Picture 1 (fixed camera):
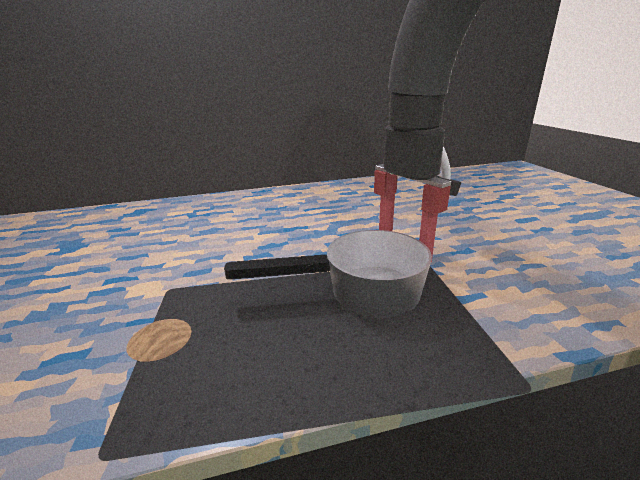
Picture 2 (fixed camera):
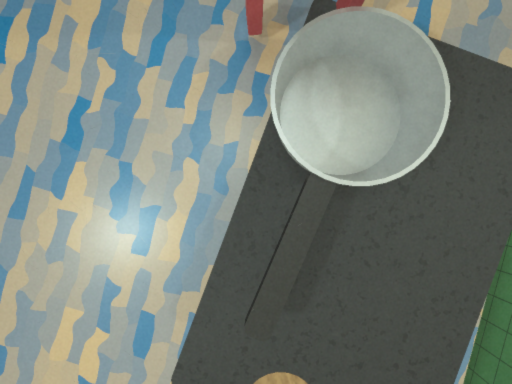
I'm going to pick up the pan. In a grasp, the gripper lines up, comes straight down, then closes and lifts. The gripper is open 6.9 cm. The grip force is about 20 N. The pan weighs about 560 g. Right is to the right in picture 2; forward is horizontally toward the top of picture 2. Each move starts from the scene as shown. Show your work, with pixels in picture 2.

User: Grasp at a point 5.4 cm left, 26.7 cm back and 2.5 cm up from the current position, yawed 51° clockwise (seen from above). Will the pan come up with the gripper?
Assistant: Open fingertips: (207, 297) and (267, 355)
Their height above the table: 4.2 cm
Way in: clear.
The fingers overlap it by 1.6 cm from their tips.
They meet a corner or a slope.
That's too steep for friction to hold.
Answer: No

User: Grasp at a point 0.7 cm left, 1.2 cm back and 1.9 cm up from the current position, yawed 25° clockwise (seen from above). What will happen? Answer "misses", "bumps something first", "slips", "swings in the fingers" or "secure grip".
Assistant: Open fingertips: (255, 7) and (333, 33)
Their height above the table: 3.6 cm
Way in: a finger hits the pan at (359, 10).
Answer: bumps something first
